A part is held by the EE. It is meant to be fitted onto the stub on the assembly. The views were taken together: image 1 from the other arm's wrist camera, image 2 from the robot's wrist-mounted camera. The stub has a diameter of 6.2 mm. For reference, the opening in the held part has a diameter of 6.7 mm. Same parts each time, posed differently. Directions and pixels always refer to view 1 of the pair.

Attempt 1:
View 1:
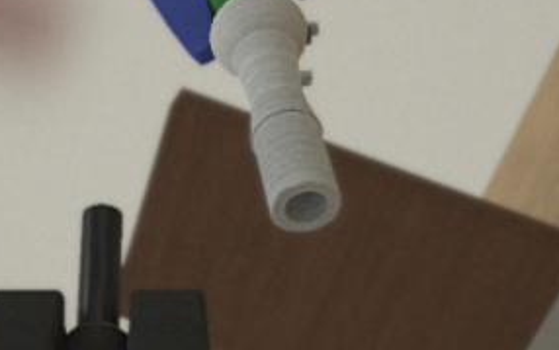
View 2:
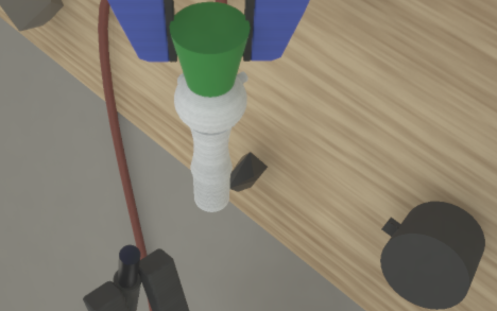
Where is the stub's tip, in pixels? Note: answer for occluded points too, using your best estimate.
(102, 215)

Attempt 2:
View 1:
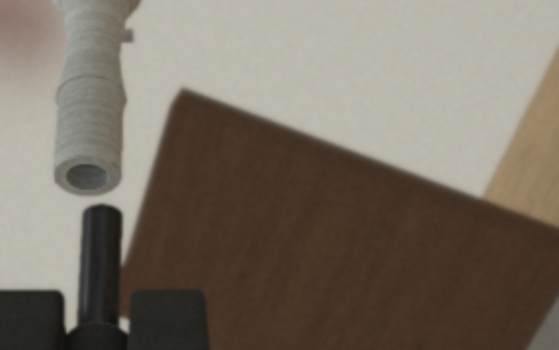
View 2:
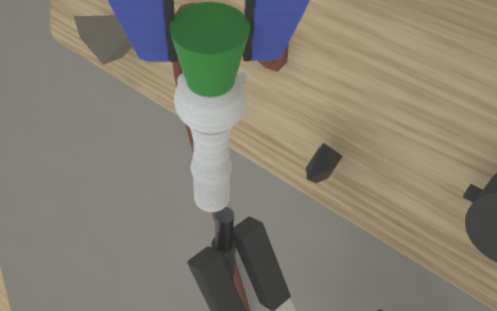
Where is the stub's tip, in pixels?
(102, 215)

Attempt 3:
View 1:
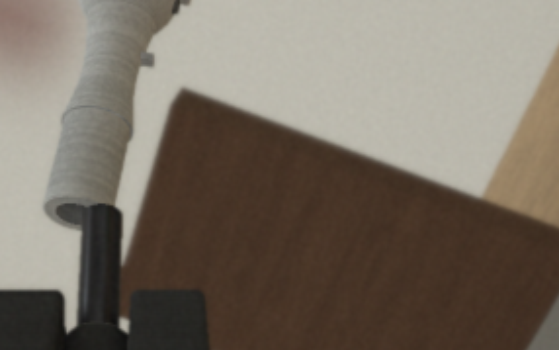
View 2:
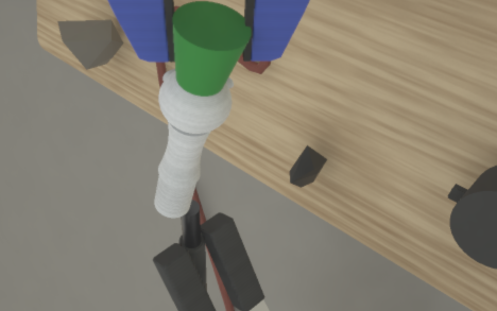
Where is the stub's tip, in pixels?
(102, 215)

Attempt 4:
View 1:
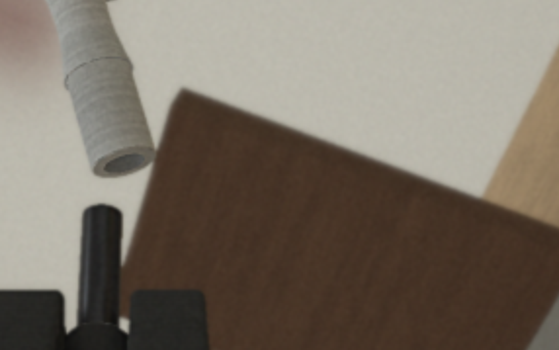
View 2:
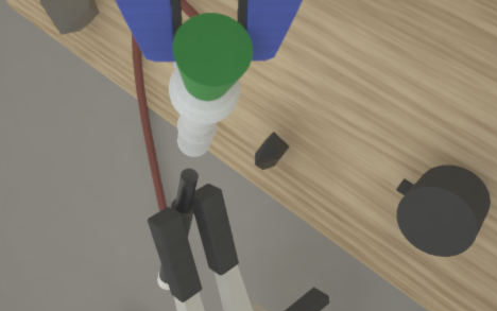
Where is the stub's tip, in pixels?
(102, 215)

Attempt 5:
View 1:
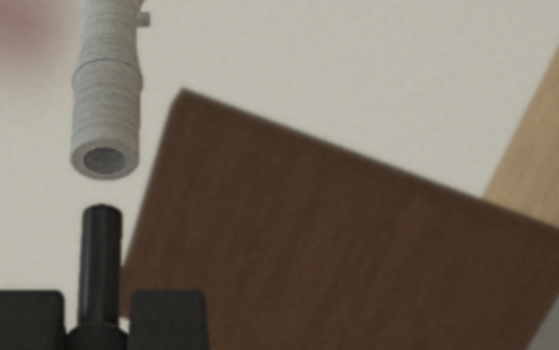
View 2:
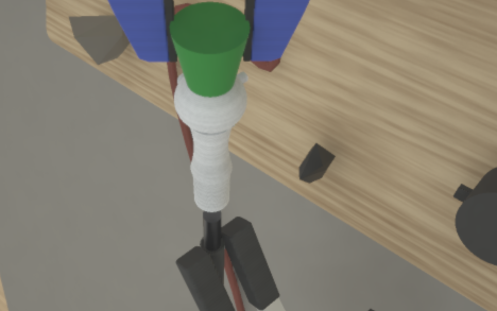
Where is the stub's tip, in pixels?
(102, 215)

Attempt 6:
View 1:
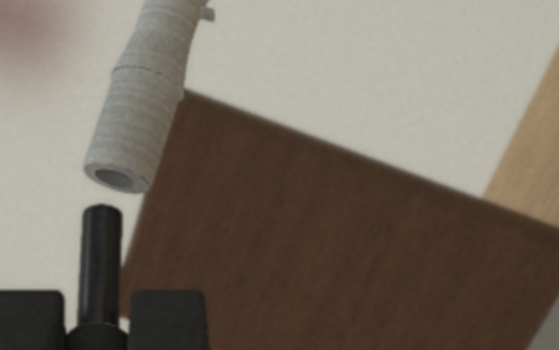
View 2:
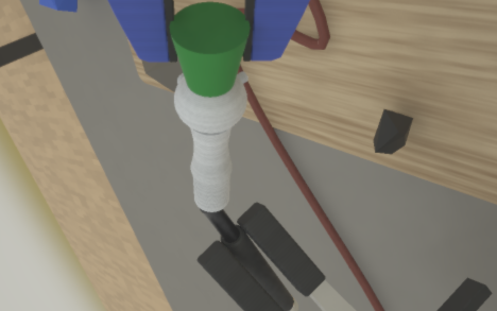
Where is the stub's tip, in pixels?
(102, 215)
